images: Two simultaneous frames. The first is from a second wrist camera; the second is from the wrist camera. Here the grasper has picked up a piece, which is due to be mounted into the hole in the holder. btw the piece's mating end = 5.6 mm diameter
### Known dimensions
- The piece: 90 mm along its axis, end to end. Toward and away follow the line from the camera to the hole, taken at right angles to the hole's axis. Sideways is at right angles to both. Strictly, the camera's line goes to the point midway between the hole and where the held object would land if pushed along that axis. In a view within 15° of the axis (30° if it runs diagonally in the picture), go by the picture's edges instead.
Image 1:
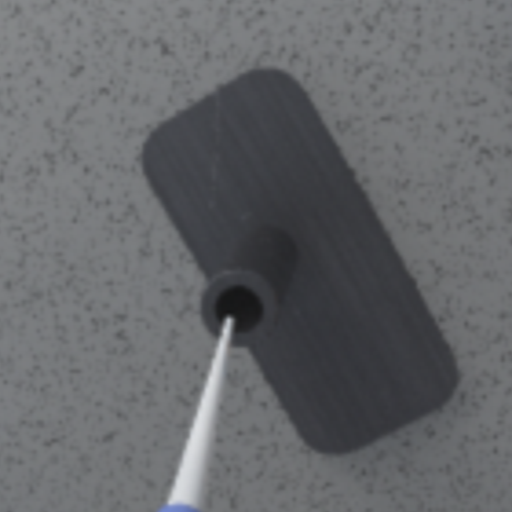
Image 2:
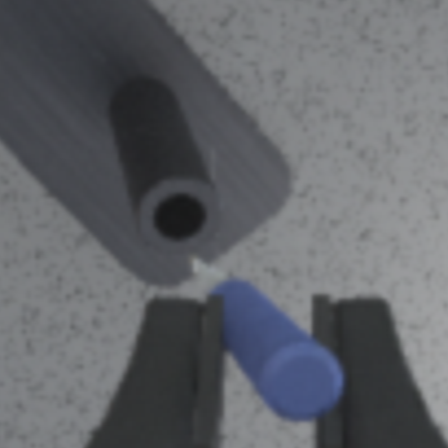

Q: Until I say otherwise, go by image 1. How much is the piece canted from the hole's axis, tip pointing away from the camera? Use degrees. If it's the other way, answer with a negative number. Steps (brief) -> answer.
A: If it were straight, the piece would be seen about 18° from end-on
It's seen about 40° from end-on
Its rear end leans 40 - 18 = 22° further from the camera, so its tip points nearer to the camera
=> -22
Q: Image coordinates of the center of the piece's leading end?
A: [229, 320]
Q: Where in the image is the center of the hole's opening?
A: [238, 309]
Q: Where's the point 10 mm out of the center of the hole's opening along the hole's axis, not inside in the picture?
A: [231, 323]
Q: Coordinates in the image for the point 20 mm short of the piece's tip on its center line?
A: [213, 392]
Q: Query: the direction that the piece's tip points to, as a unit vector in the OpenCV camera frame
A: [0.21, -0.58, 0.79]
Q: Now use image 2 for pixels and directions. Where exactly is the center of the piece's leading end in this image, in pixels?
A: [192, 258]
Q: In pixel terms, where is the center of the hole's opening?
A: [179, 217]
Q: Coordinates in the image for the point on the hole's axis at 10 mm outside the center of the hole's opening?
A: [188, 243]
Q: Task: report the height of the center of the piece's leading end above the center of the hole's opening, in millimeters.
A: 13.0
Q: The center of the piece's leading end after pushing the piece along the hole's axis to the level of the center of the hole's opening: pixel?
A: [180, 224]
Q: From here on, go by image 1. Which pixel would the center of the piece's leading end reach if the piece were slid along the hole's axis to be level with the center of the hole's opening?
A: [239, 302]
